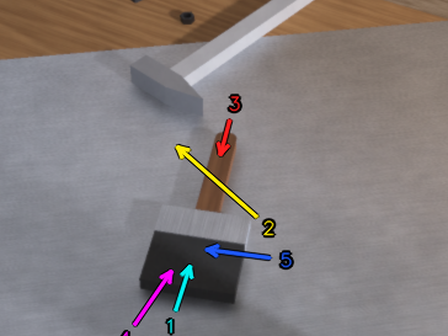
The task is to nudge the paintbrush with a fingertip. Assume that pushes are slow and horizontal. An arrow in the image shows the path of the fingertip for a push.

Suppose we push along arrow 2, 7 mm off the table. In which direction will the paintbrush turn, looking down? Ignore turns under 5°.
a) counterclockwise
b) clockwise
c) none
a
